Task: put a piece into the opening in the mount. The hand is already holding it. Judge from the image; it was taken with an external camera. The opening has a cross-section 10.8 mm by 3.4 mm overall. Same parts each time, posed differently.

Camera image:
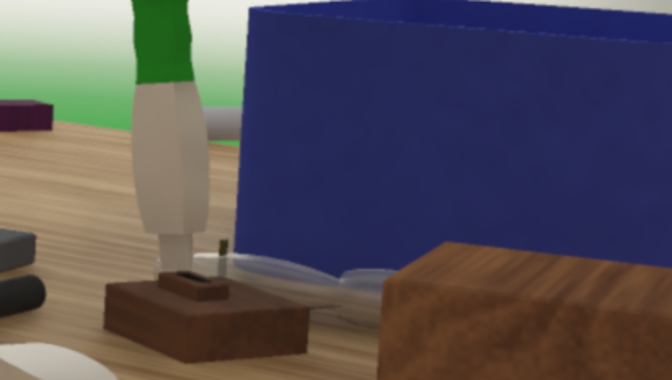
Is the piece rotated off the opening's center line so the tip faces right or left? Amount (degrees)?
right, 7.2 deg
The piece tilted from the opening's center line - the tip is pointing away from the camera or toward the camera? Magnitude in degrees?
toward, 4.9 deg
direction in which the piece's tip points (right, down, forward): [0.07, 1.00, -0.01]

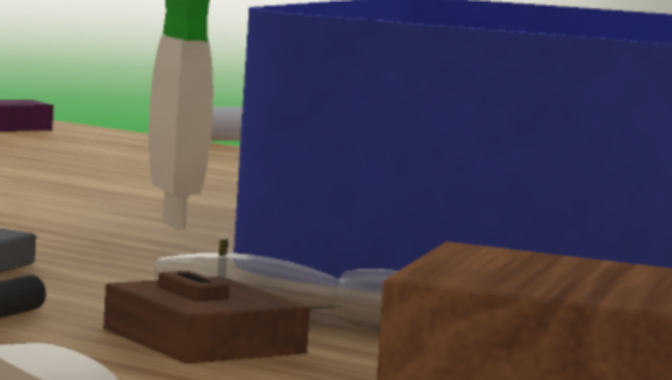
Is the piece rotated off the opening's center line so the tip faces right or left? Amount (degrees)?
0.0 deg
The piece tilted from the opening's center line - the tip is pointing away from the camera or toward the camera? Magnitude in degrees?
0.0 deg
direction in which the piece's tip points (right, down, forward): [-0.06, 0.99, 0.08]

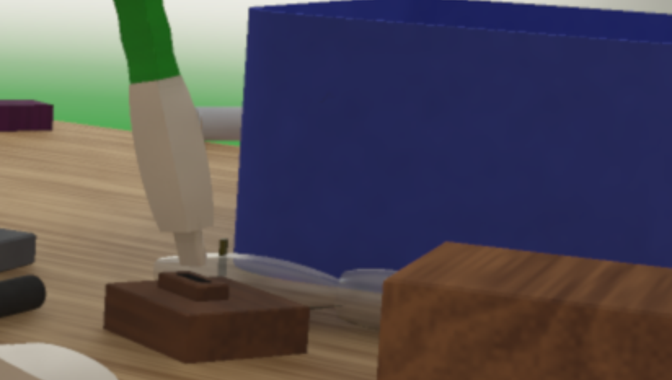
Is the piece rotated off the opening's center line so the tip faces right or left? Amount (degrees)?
right, 15.3 deg
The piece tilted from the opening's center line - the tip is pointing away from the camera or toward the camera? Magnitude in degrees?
toward, 2.8 deg
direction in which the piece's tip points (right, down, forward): [0.21, 0.98, 0.02]

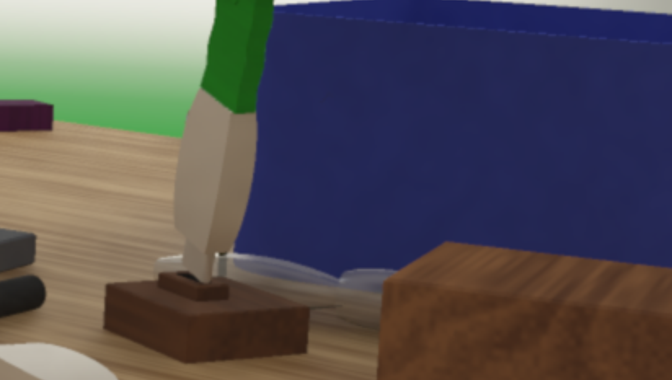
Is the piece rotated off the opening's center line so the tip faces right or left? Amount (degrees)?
left, 6.2 deg
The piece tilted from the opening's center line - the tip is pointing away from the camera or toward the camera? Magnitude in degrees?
away, 16.4 deg
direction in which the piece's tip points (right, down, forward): [-0.15, 0.92, 0.36]

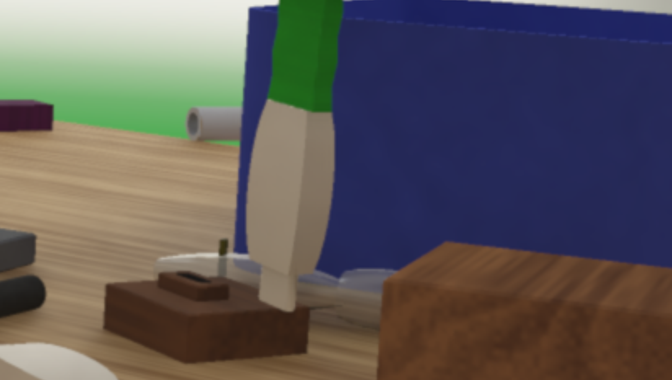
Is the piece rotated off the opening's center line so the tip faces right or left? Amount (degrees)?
left, 2.8 deg
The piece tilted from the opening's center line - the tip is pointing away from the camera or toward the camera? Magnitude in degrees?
away, 2.6 deg
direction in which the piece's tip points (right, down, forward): [-0.10, 0.99, 0.13]

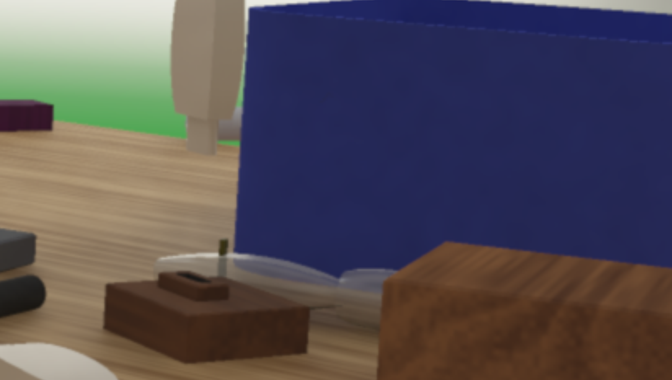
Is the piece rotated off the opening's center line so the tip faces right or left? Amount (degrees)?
0.0 deg
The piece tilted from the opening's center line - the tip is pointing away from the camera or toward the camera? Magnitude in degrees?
0.0 deg
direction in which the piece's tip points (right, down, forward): [-0.06, 0.99, 0.08]

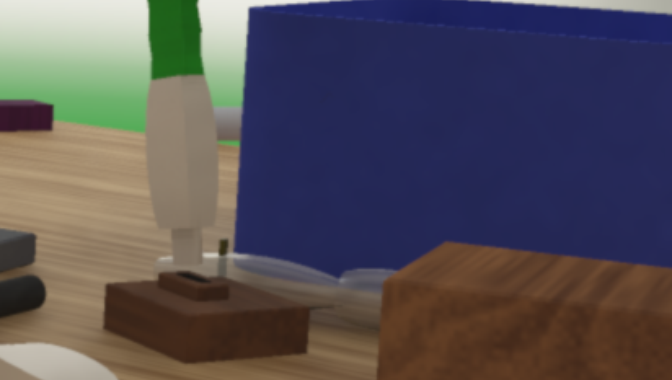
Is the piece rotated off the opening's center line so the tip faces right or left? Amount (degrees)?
right, 6.7 deg
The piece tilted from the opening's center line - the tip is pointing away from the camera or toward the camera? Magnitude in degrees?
toward, 8.8 deg
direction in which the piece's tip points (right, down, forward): [0.06, 1.00, -0.07]

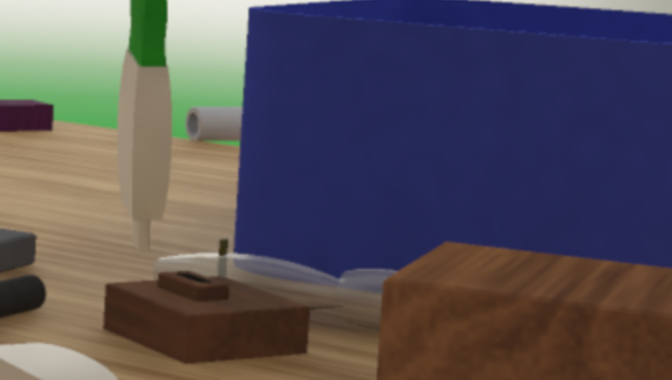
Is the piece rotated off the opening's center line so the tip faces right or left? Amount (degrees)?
right, 1.0 deg
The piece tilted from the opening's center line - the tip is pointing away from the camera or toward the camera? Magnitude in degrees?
away, 11.0 deg
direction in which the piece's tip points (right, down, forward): [-0.03, 0.96, 0.27]
